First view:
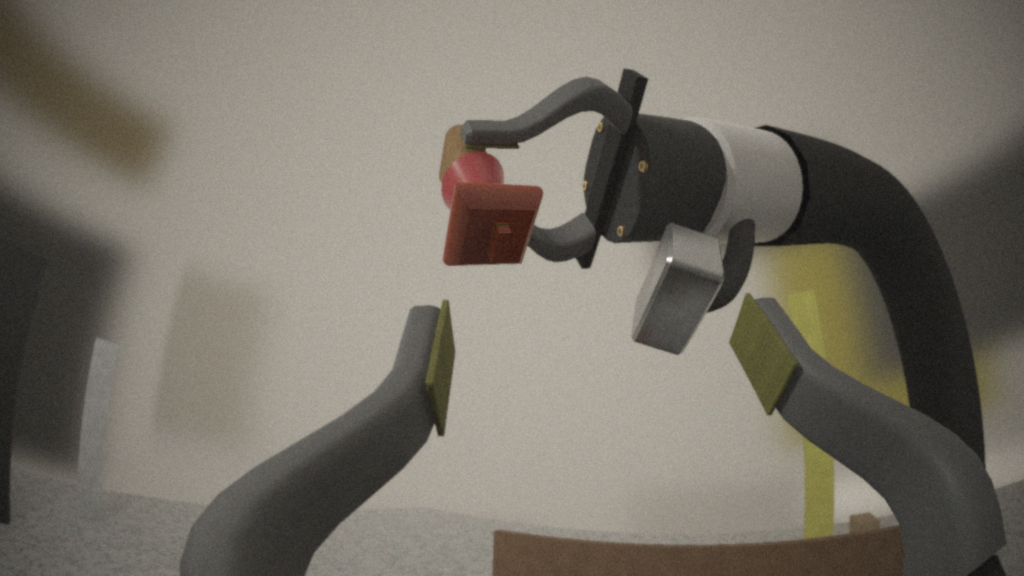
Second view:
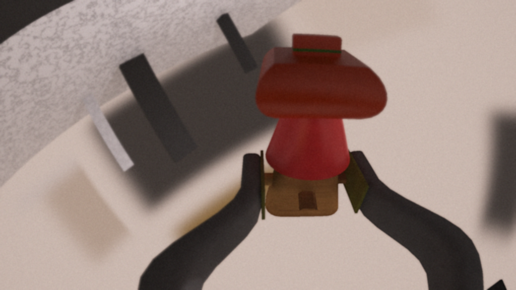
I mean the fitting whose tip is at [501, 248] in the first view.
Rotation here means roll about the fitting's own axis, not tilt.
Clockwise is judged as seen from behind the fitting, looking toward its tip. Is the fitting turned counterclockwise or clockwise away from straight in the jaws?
counterclockwise

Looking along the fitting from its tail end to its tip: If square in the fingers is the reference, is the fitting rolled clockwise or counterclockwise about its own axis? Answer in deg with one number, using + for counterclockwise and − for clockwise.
4

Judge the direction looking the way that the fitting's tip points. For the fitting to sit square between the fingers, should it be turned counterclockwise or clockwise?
clockwise
